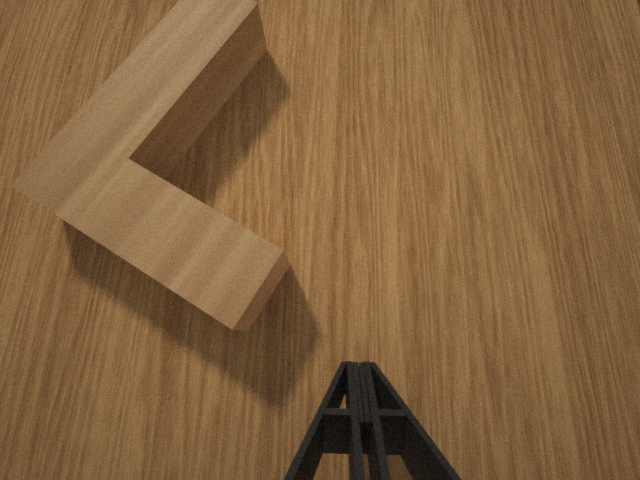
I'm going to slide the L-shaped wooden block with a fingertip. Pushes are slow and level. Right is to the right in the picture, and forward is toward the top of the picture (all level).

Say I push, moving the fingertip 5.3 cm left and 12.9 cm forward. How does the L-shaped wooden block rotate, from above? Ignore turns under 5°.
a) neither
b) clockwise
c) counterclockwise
c
